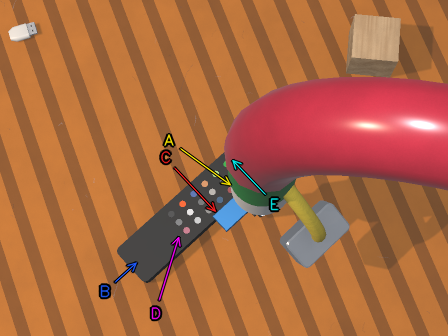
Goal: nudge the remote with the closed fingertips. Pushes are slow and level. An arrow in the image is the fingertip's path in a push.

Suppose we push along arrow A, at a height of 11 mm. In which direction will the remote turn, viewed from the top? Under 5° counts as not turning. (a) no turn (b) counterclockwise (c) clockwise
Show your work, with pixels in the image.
The push goes from (180, 148) to (230, 184).
In the image, it goes mostly right.
The center of mass is at (193, 211).
The push's line passes above the center of mass.
Pushing right, above the center of mass, turns it clockwise.
Answer: c
